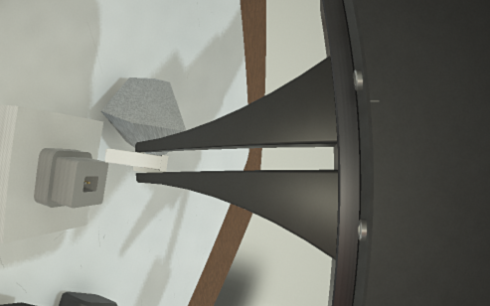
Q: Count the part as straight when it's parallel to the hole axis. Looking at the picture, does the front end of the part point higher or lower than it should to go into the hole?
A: lower
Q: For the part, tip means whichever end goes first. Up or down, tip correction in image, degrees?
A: Up 5°
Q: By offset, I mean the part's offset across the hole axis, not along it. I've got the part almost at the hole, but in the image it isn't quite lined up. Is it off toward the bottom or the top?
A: top
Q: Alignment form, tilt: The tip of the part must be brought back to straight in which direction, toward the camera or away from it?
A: The tip must be brought back 27° away from the camera.
